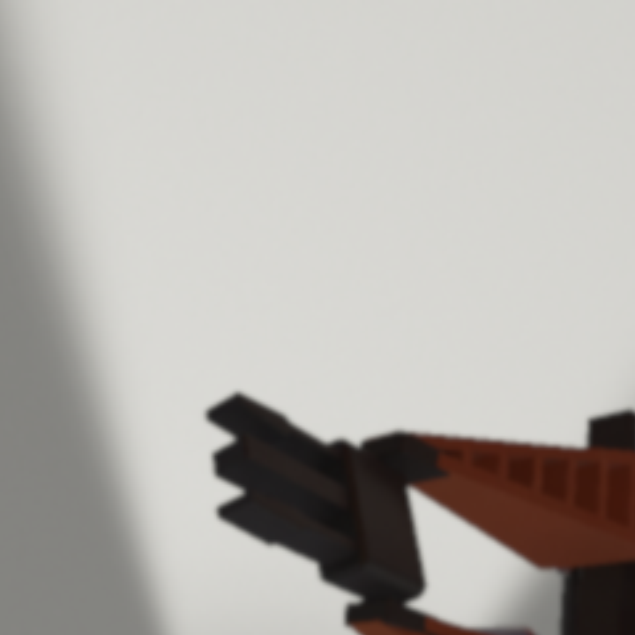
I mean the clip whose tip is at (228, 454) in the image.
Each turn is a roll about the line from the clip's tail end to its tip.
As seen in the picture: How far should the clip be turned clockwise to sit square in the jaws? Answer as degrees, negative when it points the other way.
16

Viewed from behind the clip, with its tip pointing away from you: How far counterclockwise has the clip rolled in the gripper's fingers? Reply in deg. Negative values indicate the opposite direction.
-16

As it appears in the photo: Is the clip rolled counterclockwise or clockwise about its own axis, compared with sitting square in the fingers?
Counterclockwise
